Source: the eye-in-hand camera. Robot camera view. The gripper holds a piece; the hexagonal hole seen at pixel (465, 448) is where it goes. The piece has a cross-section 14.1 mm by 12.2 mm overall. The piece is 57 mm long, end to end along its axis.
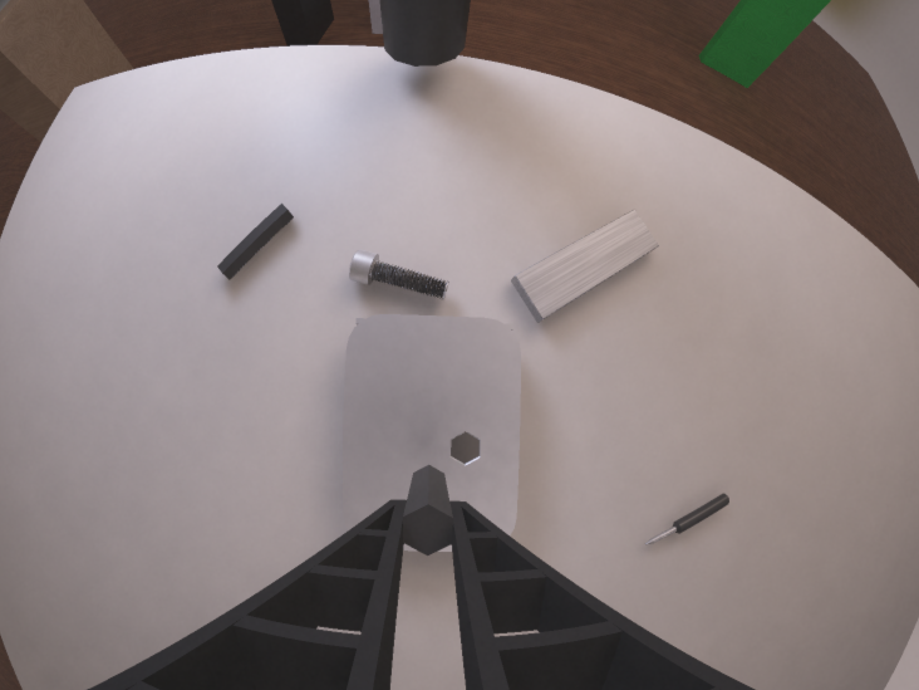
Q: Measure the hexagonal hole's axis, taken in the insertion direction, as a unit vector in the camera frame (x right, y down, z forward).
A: [-0.07, 0.15, 0.99]
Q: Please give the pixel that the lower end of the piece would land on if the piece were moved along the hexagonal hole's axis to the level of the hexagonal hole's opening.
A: (429, 464)
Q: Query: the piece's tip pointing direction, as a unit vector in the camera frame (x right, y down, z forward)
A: [-0.07, 0.15, 0.99]
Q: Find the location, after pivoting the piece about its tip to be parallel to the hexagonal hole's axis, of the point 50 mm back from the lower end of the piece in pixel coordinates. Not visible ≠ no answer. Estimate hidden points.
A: (428, 522)
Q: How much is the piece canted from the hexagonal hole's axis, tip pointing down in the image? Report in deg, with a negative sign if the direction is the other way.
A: 0
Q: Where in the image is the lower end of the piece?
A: (428, 481)
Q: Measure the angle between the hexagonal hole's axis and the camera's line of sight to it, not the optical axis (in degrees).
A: 9°
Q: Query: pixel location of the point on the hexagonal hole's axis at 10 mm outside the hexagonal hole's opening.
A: (467, 451)
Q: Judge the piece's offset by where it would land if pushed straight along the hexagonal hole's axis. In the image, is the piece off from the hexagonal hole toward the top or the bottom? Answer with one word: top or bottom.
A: bottom
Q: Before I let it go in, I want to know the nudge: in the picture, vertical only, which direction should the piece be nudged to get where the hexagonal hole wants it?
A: Up
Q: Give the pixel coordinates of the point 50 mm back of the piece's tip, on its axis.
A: (428, 522)
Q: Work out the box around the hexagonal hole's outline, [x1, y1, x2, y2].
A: [450, 433, 479, 463]
